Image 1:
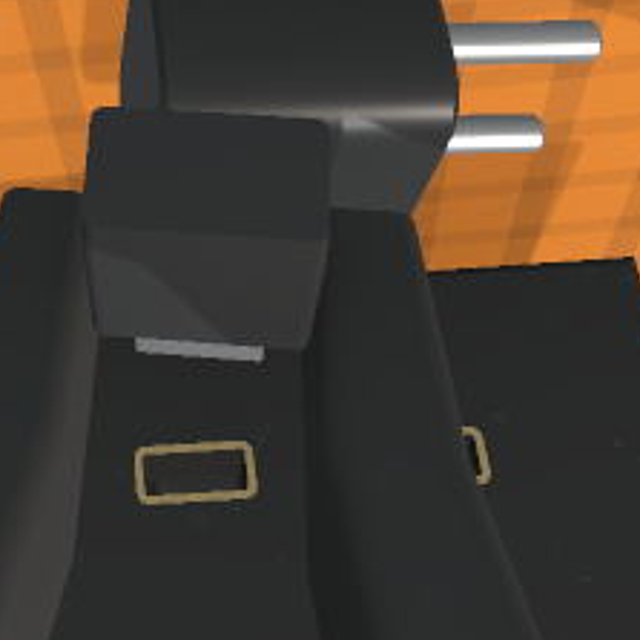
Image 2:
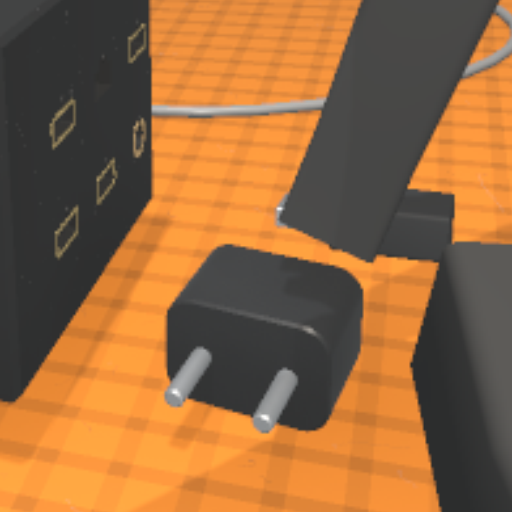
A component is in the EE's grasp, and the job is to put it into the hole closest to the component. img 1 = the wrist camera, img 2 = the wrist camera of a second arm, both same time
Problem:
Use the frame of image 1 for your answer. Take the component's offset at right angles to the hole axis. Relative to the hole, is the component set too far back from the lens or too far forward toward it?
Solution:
Too far back from the lens, 0.9 mm.

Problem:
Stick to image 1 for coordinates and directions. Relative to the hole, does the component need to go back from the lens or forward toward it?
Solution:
Forward toward the lens, 0.9 mm.

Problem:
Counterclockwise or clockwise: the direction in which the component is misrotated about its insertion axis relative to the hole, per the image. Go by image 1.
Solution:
clockwise

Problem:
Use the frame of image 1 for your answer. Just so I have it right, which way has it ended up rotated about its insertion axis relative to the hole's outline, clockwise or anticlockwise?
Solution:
Clockwise

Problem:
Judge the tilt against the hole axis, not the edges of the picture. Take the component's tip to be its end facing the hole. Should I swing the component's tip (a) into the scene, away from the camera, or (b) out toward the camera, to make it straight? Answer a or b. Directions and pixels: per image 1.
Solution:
b

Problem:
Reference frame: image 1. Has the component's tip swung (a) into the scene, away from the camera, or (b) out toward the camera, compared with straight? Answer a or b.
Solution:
a
